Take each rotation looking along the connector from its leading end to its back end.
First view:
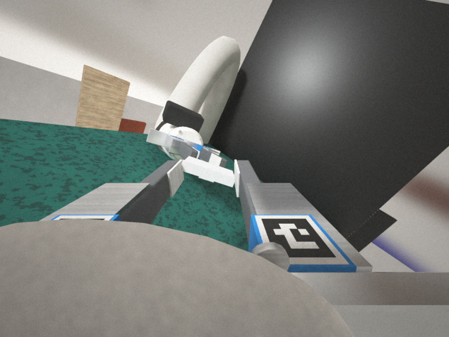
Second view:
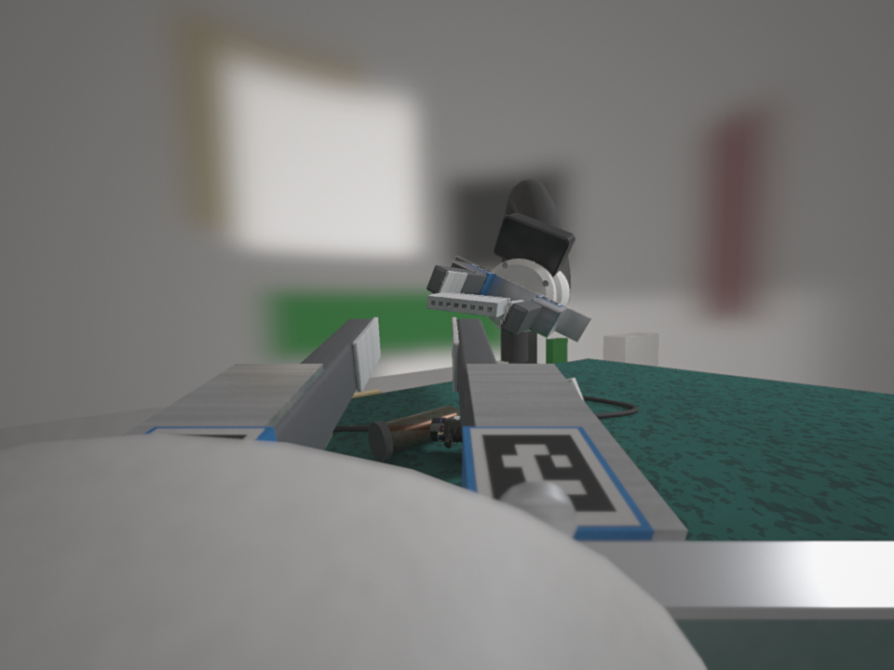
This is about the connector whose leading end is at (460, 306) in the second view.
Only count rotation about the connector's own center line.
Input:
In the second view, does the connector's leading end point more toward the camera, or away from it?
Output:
Toward
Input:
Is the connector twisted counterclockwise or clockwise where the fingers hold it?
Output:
Counterclockwise
